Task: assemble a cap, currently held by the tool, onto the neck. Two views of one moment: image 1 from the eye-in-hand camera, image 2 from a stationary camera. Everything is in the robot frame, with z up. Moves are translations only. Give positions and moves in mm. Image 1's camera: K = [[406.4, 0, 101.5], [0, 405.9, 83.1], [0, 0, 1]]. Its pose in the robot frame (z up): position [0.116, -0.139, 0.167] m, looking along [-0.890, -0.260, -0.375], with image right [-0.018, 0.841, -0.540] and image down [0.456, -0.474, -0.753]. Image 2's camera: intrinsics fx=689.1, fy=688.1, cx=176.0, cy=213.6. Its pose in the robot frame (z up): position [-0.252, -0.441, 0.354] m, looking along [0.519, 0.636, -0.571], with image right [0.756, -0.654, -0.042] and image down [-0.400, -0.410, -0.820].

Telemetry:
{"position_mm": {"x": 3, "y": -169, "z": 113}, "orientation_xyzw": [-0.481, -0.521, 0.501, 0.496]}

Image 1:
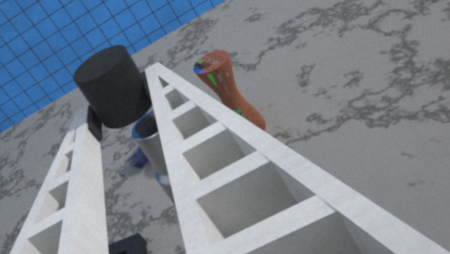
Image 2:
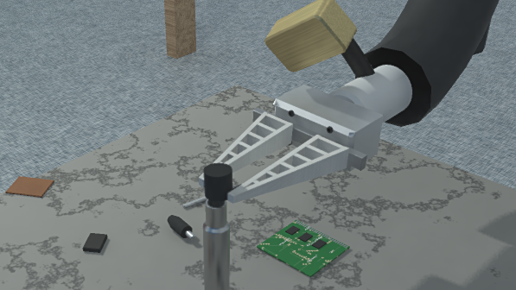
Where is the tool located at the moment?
{"x": 3, "y": -169, "z": 113}
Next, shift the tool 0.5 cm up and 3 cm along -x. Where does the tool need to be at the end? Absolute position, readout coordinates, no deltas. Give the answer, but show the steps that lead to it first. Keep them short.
Now at {"x": 3, "y": -169, "z": 113}
Move by {"x": -30, "y": 0, "z": 5}
x: 3 - 30 = -27
y: -169 + 0 = -169
z: 113 + 5 = 118
=> {"x": -27, "y": -169, "z": 118}
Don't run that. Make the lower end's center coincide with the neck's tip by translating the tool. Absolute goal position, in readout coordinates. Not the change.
{"x": 4, "y": -166, "z": 105}
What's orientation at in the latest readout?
[-0.481, -0.521, 0.501, 0.496]
